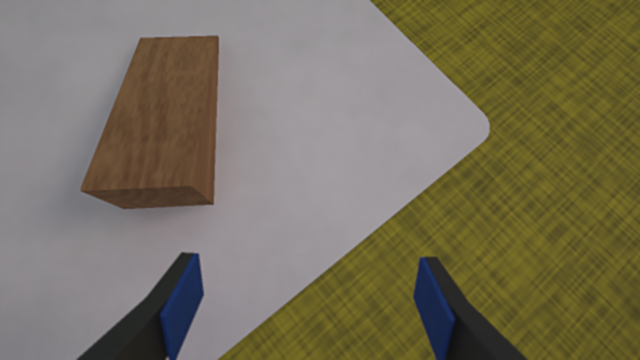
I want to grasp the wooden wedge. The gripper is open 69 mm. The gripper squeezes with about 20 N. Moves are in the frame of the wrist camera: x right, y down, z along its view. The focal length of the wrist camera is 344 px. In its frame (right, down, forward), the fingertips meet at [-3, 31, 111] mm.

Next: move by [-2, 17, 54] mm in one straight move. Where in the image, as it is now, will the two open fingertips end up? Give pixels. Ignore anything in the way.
[237, 277] and [381, 280]

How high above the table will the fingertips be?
14 mm

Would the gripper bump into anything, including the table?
No

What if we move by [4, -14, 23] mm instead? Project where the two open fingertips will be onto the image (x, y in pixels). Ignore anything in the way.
[234, 222] and [411, 226]

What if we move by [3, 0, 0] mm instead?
[212, 273] and [426, 277]

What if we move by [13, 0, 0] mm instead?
[241, 273] and [455, 277]
